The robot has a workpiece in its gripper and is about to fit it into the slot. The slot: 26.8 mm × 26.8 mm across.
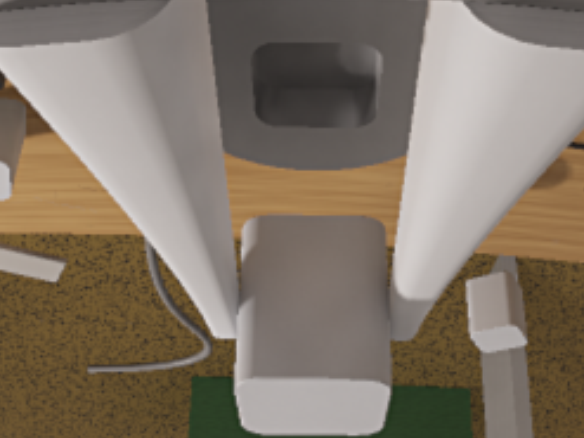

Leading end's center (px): (314, 253)
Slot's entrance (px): (316, 87)
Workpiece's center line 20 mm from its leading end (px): (313, 350)
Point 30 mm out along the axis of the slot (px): (315, 200)
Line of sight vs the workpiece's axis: 57.7°

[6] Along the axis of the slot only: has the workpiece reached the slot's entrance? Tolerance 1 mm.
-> No
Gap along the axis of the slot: 42.2 mm
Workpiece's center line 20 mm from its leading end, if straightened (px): (312, 350)

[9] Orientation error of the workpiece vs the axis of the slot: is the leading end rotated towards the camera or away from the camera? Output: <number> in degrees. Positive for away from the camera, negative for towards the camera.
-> 0.2

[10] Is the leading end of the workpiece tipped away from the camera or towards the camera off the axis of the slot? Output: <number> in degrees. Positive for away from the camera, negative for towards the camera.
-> 0.2
